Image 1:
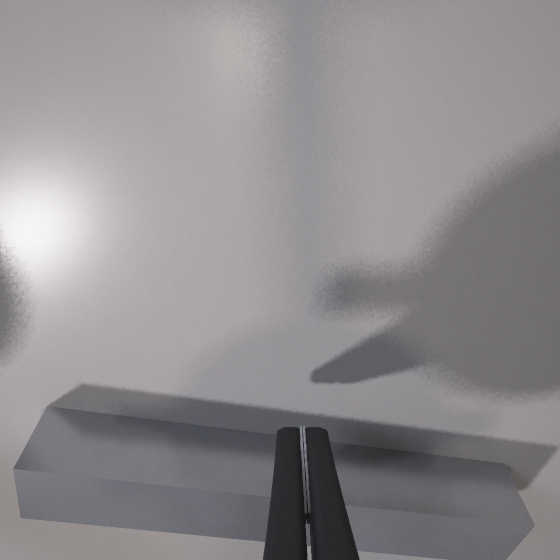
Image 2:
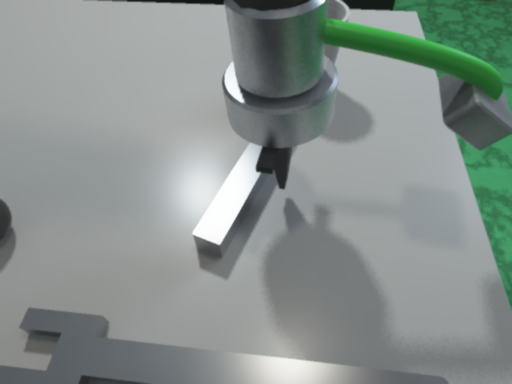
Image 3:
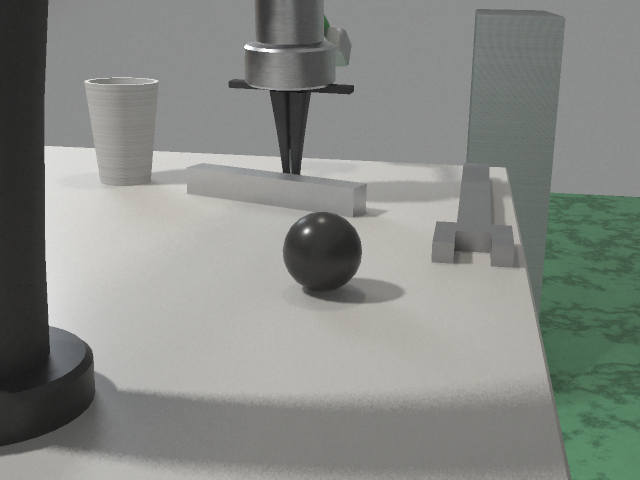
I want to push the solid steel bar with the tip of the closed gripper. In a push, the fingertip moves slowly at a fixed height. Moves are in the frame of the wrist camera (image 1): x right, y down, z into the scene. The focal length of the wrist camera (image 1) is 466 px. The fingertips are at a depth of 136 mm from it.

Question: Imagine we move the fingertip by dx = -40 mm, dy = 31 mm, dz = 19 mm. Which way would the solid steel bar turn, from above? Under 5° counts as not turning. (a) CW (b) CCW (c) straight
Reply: b
